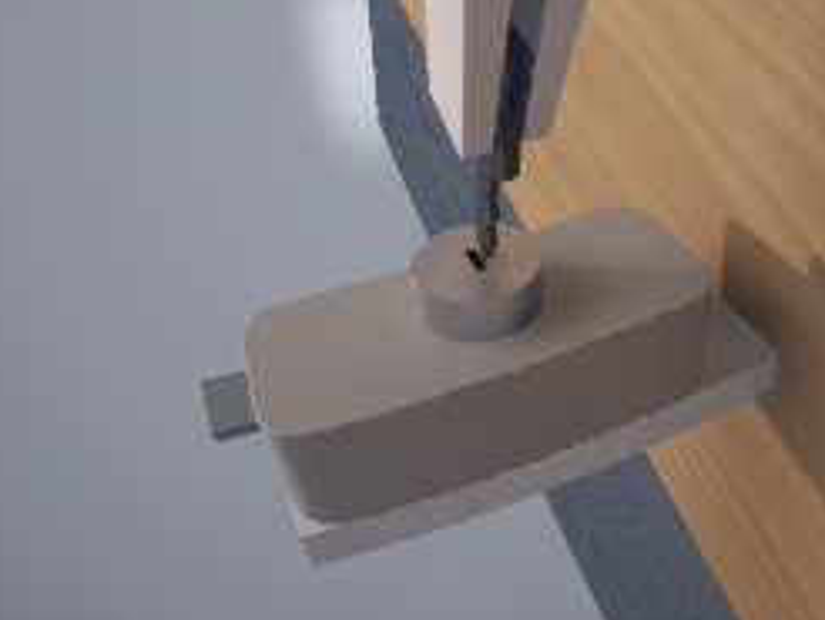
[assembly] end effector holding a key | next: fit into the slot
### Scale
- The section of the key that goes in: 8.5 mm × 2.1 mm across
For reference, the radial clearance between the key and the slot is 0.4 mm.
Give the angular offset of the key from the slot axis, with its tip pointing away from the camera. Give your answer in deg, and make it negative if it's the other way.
16
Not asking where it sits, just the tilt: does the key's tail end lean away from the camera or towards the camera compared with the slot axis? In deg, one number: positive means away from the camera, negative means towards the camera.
-16
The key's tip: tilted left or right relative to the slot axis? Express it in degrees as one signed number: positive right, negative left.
-6
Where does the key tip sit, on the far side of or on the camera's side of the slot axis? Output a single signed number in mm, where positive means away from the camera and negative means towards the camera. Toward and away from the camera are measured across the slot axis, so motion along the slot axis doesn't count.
1.0
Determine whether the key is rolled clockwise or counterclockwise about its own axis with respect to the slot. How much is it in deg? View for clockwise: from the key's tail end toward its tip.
Hard to tell from this view: probably between 17° clockwise and 20° counterclockwise. I'd look again from closer, or from another side.
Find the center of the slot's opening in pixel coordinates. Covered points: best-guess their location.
x=476, y=259
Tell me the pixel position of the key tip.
x=486, y=254
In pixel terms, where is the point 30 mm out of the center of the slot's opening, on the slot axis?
x=461, y=147
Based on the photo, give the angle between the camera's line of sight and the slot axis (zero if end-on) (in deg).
54
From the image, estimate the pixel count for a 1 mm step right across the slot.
4.3
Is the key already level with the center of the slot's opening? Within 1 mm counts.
yes
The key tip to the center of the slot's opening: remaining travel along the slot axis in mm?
0.5 mm
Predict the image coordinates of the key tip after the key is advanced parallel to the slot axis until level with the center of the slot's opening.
x=486, y=256
